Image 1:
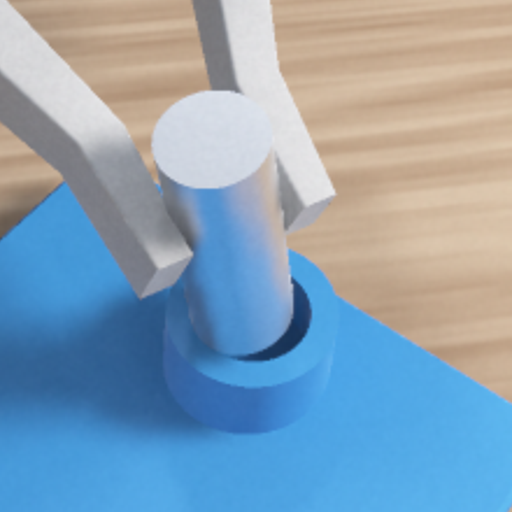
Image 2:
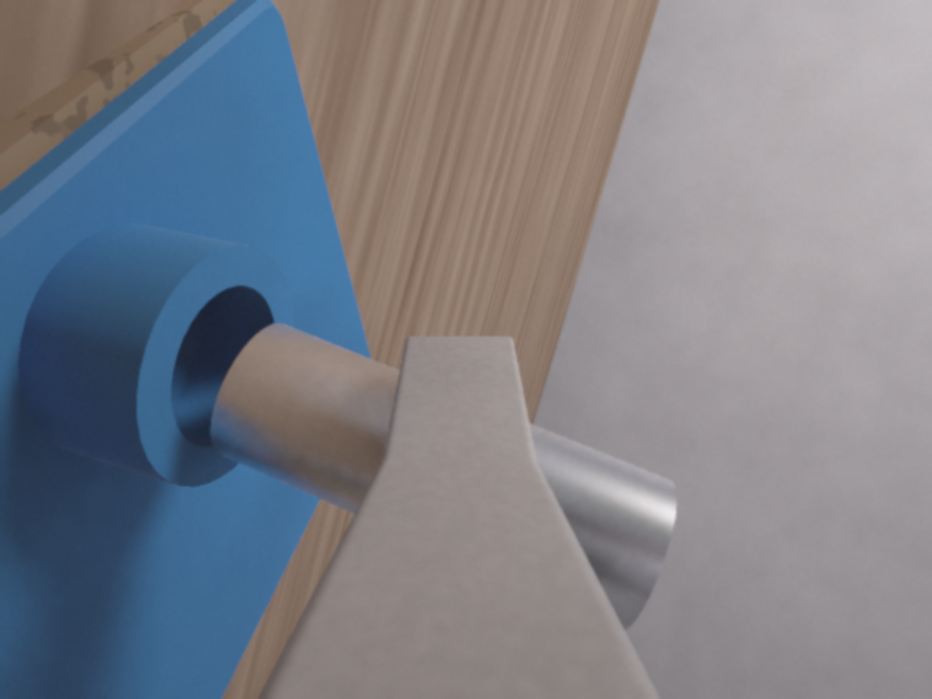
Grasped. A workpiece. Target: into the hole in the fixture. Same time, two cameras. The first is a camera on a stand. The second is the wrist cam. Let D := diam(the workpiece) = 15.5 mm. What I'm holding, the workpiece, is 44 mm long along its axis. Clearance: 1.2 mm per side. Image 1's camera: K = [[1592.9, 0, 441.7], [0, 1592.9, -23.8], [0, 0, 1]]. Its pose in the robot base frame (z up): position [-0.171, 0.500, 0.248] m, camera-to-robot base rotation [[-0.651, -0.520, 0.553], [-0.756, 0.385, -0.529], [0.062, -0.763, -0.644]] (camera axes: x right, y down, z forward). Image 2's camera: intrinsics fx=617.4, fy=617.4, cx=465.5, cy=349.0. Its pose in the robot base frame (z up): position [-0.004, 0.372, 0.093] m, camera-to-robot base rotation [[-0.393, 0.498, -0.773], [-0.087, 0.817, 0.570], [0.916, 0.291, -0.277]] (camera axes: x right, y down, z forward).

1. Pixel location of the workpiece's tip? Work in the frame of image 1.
[242, 308]
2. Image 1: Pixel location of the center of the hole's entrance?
[253, 311]
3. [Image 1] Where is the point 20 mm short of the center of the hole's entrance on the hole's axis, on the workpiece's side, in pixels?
[262, 230]
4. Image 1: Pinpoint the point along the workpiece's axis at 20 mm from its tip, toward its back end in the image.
[229, 237]
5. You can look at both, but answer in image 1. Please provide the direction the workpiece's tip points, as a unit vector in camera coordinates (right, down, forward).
[-0.01, 0.65, 0.76]
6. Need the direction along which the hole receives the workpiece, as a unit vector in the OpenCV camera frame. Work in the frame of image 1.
[-0.15, 0.72, 0.68]
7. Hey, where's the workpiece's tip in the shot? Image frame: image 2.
[256, 389]
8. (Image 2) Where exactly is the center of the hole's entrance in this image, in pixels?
[229, 366]
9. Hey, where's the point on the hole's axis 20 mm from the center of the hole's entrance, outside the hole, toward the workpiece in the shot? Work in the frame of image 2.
[401, 410]
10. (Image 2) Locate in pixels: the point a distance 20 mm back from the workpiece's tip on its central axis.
[423, 460]
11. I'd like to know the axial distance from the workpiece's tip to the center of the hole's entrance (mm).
2.8
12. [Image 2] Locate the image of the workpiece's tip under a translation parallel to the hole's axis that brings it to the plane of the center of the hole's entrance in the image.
[233, 383]
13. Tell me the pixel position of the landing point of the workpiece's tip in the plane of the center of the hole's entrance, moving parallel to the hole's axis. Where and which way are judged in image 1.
[240, 319]
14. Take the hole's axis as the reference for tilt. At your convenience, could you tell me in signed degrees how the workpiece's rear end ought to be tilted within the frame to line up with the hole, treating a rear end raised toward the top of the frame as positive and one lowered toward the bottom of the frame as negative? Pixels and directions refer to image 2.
+7.8°
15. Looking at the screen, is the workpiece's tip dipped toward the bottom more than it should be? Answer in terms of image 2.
No
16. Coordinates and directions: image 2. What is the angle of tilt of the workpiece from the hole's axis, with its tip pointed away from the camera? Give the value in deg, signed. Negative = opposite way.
-6.4
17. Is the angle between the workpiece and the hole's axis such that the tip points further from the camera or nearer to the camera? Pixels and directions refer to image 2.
nearer
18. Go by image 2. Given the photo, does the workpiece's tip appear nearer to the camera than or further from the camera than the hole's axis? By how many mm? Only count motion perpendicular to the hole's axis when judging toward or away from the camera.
1.6 mm further
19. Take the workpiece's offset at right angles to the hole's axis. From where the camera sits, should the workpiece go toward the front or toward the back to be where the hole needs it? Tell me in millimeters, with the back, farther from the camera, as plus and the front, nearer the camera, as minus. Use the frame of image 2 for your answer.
-1.6 mm
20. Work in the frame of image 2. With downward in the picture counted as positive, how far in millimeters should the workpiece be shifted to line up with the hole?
-1.7 mm
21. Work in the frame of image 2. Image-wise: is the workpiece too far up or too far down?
Too far down
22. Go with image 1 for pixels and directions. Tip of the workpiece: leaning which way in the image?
Right
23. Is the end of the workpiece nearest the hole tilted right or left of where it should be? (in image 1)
right
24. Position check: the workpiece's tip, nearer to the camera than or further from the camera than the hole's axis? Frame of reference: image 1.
nearer
